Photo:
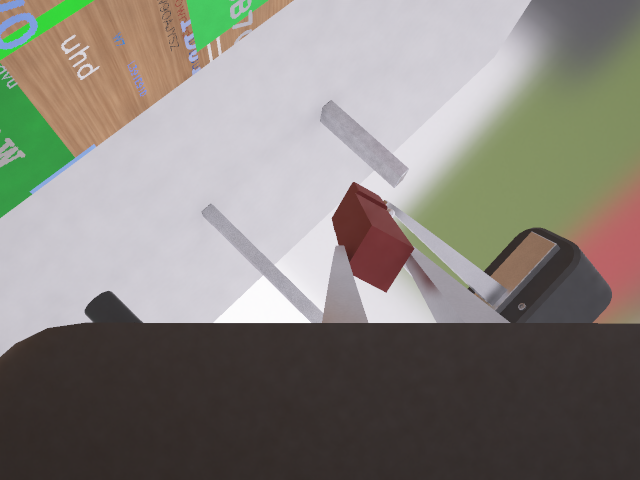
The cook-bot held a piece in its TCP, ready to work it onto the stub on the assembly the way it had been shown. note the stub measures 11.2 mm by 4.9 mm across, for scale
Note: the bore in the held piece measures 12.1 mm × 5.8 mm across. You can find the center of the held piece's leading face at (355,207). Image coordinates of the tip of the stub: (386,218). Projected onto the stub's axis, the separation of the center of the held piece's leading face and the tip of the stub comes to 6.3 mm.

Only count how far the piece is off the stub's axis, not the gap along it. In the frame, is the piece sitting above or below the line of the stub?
Above
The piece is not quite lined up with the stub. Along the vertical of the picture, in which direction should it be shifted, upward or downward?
Downward
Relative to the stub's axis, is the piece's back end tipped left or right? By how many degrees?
Right, 1 degree
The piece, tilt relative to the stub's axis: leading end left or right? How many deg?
Left, 1 degree
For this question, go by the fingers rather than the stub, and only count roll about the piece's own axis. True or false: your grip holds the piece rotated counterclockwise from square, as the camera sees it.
False
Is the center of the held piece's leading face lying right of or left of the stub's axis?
Left
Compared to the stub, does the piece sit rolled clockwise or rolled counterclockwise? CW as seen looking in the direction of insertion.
Counterclockwise
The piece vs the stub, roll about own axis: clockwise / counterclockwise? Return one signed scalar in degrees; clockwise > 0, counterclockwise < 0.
-12
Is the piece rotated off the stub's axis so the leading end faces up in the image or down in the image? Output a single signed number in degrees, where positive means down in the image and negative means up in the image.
-10
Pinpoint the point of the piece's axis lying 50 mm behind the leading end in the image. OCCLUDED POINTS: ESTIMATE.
(367,235)
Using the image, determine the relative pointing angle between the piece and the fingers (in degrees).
0 degrees
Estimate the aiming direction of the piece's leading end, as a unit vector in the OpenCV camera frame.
[-0.03, -0.28, 0.96]
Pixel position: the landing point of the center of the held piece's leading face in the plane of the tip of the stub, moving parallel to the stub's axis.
(354,207)
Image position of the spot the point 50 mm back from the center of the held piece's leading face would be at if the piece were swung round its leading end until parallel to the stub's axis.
(366,214)
